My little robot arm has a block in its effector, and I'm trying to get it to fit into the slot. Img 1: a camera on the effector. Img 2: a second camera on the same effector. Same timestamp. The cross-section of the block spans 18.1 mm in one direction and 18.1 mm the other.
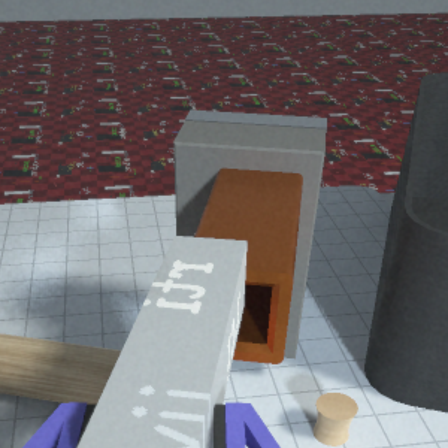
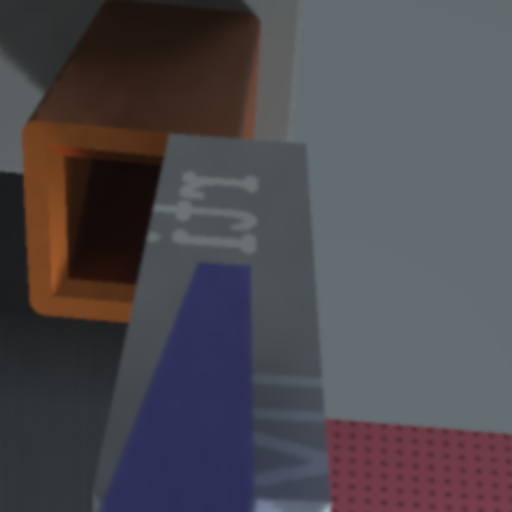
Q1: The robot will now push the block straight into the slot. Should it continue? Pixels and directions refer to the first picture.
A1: Not yet. Swing the block's back end 2 degrees away from the viewer, pivoting on its tip. Move the block 9.3 mm to the right and 13.1 mm away from the viewer. Then slide it straight in.
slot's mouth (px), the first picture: (234, 317)
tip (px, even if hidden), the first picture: (210, 270)
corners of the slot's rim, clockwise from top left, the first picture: (201, 284), (271, 290), (266, 348), (201, 342)
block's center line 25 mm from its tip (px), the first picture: (194, 321)
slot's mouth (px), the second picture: (130, 231)
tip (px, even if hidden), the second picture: (235, 200)
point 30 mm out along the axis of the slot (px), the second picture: (96, 333)
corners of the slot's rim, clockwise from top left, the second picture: (61, 160), (199, 173), (194, 296), (65, 285)
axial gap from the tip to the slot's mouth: 1.6 mm
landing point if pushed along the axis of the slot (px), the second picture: (235, 196)
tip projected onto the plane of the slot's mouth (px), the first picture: (211, 267)
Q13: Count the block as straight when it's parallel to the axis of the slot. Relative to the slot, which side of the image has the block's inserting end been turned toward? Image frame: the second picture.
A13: Left
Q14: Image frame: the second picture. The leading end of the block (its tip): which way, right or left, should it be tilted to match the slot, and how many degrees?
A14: Right, 2°
